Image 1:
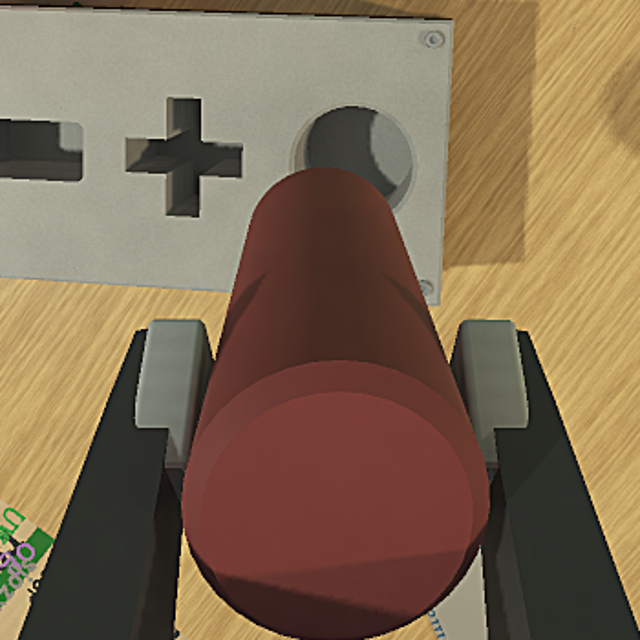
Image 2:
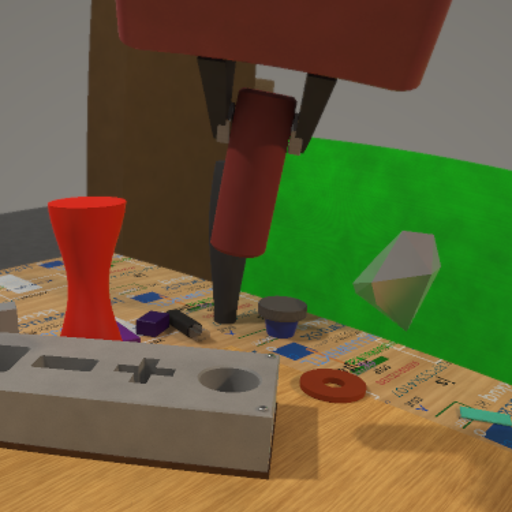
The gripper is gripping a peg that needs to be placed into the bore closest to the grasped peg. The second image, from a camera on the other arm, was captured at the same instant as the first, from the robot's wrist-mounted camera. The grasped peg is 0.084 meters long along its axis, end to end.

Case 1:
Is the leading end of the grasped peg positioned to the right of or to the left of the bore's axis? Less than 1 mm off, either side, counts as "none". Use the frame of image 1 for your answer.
none
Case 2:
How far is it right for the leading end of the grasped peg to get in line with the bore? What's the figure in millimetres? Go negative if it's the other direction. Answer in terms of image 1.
0
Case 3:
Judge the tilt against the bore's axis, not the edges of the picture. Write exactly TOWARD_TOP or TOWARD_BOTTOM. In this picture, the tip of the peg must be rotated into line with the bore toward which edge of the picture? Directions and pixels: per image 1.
TOWARD_BOTTOM
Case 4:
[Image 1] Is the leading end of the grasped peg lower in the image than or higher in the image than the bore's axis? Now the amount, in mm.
1 mm lower
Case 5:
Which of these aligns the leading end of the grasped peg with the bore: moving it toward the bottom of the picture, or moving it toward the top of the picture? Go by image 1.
up
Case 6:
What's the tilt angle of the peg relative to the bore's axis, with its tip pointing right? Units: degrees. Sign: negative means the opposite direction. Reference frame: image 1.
-8
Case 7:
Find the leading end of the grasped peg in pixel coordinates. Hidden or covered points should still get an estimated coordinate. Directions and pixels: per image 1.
(322, 237)
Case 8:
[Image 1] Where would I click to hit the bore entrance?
(352, 166)
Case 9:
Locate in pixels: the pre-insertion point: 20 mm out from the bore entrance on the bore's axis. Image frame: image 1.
(346, 179)
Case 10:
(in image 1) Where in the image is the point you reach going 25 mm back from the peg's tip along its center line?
(325, 284)
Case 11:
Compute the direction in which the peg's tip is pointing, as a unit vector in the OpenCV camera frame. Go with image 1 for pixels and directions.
[-0.04, -0.15, 0.99]
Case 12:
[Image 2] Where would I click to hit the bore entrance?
(229, 378)
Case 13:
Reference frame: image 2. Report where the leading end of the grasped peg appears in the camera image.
(237, 249)
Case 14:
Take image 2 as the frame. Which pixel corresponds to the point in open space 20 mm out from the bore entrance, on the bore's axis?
(231, 345)
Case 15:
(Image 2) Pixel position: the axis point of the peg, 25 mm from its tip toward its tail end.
(246, 204)
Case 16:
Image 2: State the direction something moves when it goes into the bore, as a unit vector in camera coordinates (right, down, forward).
[-0.06, 0.88, 0.47]
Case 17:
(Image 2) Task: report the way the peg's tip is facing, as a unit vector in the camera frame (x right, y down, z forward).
[-0.19, 0.84, 0.51]
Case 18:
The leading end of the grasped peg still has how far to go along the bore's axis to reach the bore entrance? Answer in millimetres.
74 mm
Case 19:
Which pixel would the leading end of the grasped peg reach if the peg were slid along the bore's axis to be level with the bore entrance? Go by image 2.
(229, 378)
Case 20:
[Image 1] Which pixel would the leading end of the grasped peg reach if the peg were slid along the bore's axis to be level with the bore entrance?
(352, 169)
